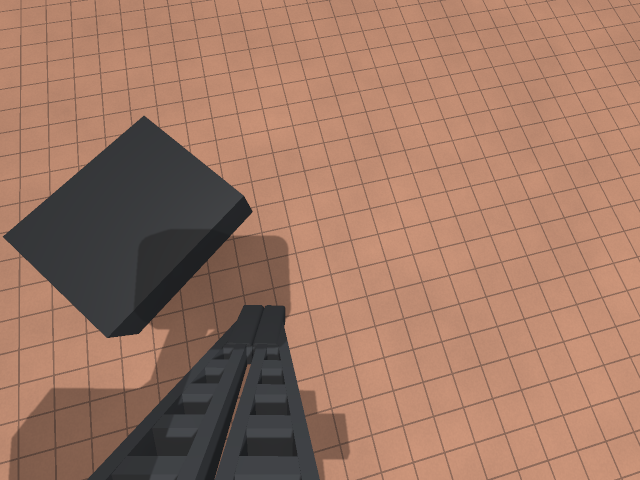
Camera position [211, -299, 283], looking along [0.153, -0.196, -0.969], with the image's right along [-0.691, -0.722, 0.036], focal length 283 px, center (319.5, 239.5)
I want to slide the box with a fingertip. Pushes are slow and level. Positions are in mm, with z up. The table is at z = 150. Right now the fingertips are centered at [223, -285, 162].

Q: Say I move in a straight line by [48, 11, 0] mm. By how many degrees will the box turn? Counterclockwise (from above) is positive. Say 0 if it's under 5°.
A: 0
